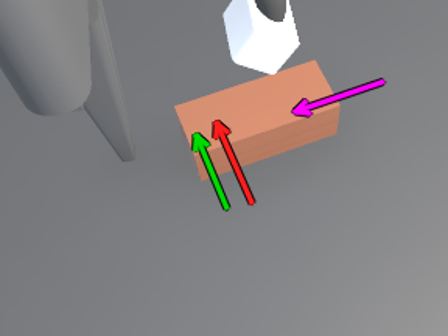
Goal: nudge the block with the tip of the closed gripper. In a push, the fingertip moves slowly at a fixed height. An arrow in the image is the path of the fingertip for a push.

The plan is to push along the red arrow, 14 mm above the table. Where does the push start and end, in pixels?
From (251, 202) to (216, 123)

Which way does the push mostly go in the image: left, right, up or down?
up

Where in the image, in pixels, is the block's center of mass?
(258, 120)

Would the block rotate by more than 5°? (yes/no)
yes
